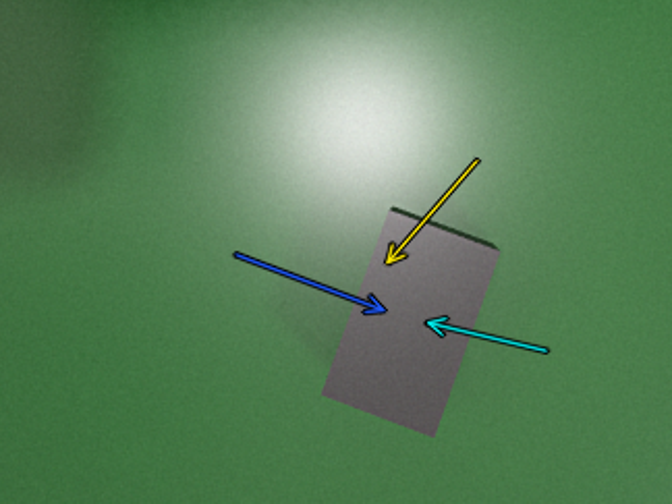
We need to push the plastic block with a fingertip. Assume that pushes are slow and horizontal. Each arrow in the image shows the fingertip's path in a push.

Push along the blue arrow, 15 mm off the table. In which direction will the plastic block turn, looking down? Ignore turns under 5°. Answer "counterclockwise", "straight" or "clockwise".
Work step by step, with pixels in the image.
The push goes from [236, 254] to [383, 310].
In the image, it goes mostly right.
The center of mass is at [412, 314]. Projected to the push's height, it's at [411, 319].
The push's line passes through the center of mass.
Pushing right, through the center of mass, slides it with almost no turn.
Answer: straight
